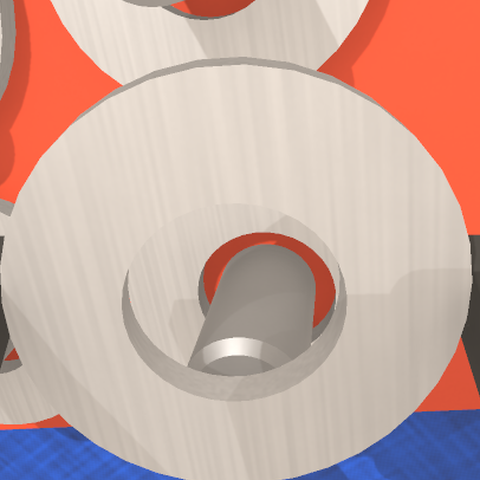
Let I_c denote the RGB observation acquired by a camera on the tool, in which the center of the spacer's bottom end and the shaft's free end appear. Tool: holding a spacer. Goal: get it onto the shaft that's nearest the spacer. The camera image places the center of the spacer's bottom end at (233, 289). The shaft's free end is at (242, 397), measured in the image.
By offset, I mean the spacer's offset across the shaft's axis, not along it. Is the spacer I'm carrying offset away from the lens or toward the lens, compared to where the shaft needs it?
It's offset toward the lens.
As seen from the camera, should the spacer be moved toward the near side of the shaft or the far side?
far
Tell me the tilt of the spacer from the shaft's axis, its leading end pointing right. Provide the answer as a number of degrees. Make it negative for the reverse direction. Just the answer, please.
-9
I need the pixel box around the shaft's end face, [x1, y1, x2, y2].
[193, 355, 293, 437]
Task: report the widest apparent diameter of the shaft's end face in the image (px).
101 px
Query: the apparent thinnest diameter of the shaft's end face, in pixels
81 px
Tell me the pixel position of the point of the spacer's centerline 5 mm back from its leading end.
(233, 306)
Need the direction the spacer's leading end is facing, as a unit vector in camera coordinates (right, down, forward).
[0.02, -0.48, 0.87]
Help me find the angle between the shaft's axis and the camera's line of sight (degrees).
37°
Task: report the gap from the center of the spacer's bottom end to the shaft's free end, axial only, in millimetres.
6.3 mm
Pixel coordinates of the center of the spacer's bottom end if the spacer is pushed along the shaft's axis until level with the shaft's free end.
(239, 269)
